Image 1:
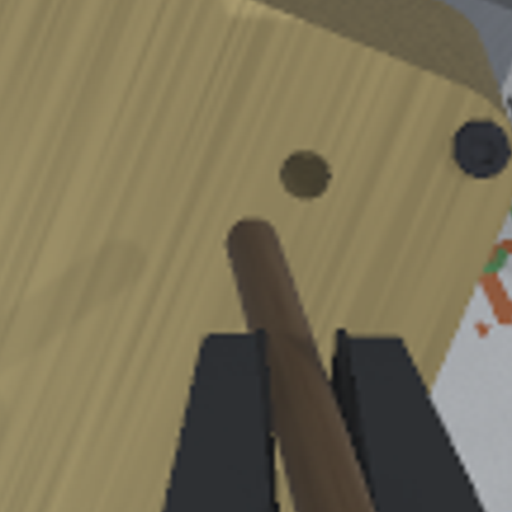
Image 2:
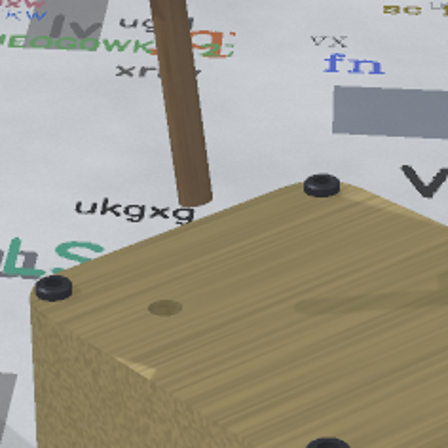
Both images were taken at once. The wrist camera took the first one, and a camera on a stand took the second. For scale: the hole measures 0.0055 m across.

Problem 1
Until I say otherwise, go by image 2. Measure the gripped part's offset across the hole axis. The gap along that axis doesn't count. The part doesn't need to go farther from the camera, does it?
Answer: Yes, it does.
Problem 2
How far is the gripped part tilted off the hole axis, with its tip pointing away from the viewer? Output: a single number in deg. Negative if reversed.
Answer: -4.0
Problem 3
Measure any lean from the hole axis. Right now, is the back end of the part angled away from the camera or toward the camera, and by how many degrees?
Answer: Away from the camera, 4.0 degrees
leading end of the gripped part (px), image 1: (252, 243)
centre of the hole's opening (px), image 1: (305, 174)
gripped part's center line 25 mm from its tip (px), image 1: (282, 342)
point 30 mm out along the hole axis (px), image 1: (299, 272)
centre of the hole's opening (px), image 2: (165, 307)
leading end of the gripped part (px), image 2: (195, 200)
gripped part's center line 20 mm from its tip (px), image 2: (178, 76)
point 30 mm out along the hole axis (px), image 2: (164, 135)
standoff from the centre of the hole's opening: 1.96 cm
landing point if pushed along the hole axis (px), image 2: (195, 311)
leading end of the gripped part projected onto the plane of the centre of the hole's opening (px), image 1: (261, 182)
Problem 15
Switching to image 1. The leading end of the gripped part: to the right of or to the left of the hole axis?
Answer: left
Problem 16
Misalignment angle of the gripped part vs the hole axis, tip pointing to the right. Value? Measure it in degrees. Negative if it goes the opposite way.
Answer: -8.6
